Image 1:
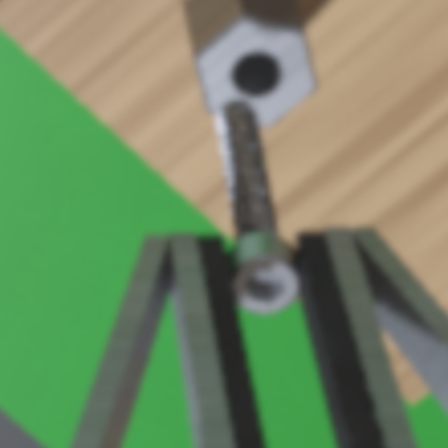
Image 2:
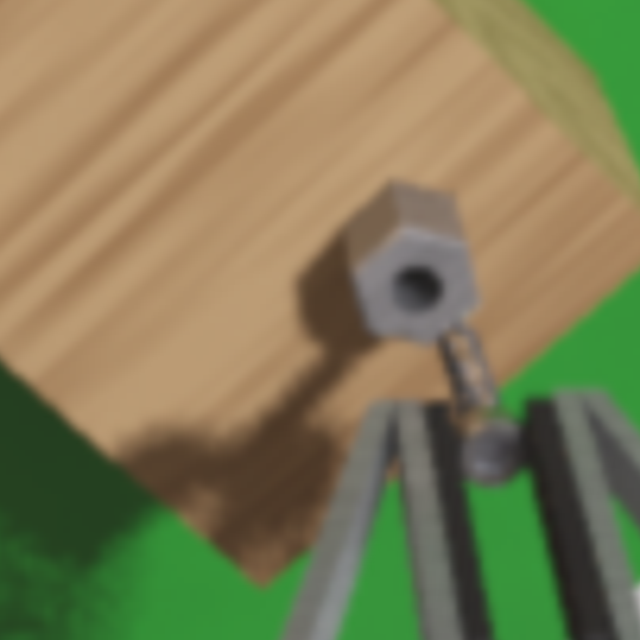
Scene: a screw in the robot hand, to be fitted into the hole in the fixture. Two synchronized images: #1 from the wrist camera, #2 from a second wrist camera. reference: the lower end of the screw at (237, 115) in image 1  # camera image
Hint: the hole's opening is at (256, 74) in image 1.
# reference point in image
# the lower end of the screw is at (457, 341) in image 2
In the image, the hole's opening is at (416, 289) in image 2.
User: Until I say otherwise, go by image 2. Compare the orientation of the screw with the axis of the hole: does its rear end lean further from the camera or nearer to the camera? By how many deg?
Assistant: 4 degrees nearer
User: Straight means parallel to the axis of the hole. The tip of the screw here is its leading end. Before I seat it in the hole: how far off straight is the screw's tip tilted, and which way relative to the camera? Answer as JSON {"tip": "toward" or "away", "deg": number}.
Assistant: {"tip": "away", "deg": 4}
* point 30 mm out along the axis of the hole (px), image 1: (310, 297)
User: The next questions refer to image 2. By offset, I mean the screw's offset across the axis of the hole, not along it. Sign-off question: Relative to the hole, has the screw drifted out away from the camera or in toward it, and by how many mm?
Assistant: Out away from the camera, 1.1 mm
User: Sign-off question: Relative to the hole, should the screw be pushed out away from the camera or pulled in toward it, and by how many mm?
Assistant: In toward the camera, 1.1 mm
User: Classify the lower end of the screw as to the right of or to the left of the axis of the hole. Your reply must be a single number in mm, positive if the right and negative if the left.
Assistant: 2.1
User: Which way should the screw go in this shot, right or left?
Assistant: It should go left.
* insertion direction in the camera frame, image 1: [0.02, -0.38, 0.93]
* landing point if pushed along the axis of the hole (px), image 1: (226, 66)
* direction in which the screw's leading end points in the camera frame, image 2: [0.01, -0.22, 0.97]
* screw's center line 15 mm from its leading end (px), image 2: (483, 424)
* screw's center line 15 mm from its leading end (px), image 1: (257, 240)
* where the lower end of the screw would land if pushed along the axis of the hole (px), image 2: (447, 297)
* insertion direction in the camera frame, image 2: [0.02, -0.29, 0.96]
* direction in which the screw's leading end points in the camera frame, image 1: [0.03, -0.44, 0.90]
